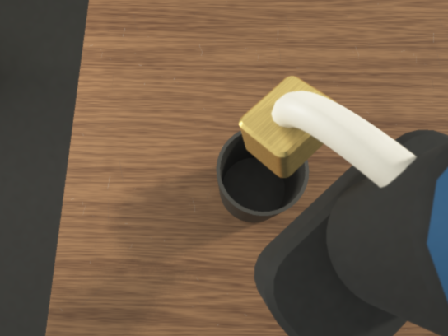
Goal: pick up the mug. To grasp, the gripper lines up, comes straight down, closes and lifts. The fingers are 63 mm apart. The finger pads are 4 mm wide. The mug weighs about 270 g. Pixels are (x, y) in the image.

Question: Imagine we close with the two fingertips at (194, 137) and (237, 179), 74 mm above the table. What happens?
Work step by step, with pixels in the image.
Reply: Way in: clear.
The fingers overlap it by 31 mm from their tips.
Width at the pads: 7 mm
Once gripped, the pads press on it head-on.
Weight: about 270 g
Center of mass: (260, 178), 44 mm horizontally from the middle of where it's gripped
The pads can hold that.
Answer: It's held firmly, and lifts cleanly.
